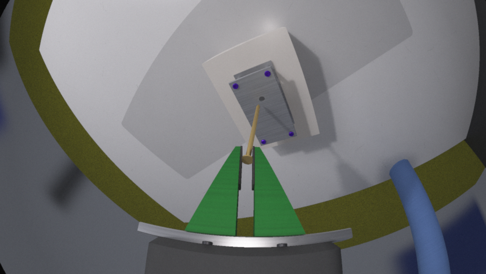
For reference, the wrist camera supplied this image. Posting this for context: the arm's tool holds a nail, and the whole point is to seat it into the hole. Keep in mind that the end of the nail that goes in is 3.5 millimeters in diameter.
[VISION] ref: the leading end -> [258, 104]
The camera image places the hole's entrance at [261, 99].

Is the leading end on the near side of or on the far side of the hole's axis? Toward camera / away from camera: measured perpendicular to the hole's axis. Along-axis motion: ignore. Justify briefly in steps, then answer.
Leading end at [258, 104], hole at [261, 99]
Gap along the axis ≈ 4.6 mm
Pushed straight in, it lands at [258, 102]
Its miss has a component of 3.7 px to the far side
Scale that way ≈ 0.91 px/mm
Offset = 3.7 / 0.91 = 4.1 mm
Final answer: Far side

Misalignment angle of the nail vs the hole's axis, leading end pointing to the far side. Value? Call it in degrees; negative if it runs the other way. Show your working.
Leading end at [258, 104]
50 mm back along its center line: [252, 135]
If it were straight, that would be at [254, 134]
The difference has a component of 0.9 px to the far side
At about 1.1 px/mm, that's 0.9 / 1.1 = 0.8 mm
Its tail end leans asin(0.8 / 50) = 1° that way, so its leading end points to the near side
Final answer: -1

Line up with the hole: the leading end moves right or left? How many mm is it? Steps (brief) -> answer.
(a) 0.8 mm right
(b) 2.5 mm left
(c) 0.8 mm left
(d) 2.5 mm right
Leading end at [258, 104], hole at [261, 99]
Gap along the axis ≈ 4.6 mm
Pushed straight in, it lands at [258, 102]
Its miss has a component of 2.5 px left
Scale that way ≈ 1.01 px/mm
Offset = 2.5 / 1.01 = 2.5 mm
Final answer: d

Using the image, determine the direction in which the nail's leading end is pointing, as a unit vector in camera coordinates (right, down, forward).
[0.14, -0.62, 0.77]

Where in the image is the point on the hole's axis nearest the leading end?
[261, 101]

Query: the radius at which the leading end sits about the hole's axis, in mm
4.8 mm
